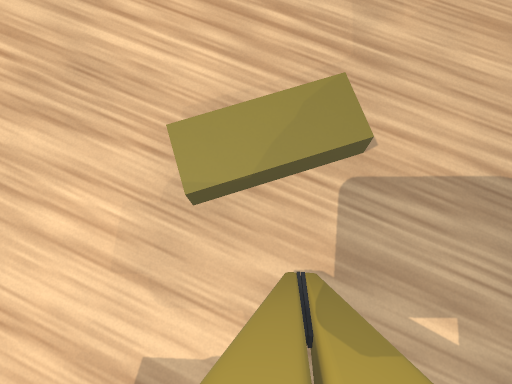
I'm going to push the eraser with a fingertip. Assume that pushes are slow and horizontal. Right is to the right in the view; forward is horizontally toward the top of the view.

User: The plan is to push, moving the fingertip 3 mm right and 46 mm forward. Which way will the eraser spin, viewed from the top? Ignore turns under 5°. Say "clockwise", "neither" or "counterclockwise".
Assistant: counterclockwise
